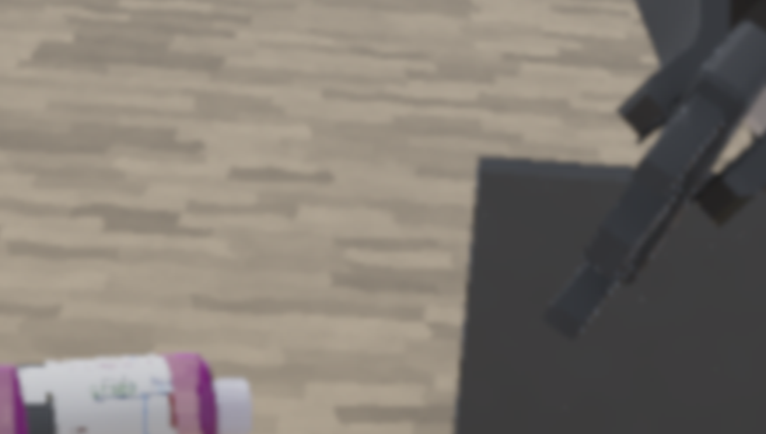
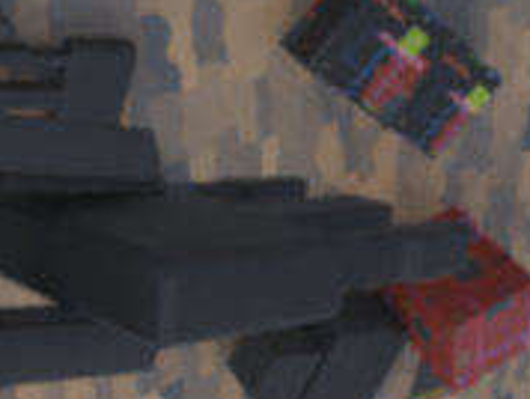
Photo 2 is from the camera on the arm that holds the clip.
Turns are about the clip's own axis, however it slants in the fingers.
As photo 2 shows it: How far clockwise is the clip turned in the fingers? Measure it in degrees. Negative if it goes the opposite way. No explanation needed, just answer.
13

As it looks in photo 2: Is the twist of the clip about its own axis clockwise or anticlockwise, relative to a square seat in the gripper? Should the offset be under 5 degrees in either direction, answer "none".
Clockwise

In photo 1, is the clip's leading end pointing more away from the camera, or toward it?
Toward

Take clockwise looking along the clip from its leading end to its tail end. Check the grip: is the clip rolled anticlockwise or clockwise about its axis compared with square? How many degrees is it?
Anticlockwise, 13 degrees

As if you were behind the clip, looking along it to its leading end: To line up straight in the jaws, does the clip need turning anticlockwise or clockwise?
Anticlockwise
